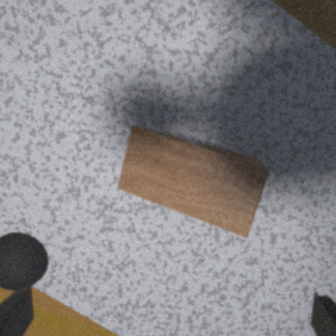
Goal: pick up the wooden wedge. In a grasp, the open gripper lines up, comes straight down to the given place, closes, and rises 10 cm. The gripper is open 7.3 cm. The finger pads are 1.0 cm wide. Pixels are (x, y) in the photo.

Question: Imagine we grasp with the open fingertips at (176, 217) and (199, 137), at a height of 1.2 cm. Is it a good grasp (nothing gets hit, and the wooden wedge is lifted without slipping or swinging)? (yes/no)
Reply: yes
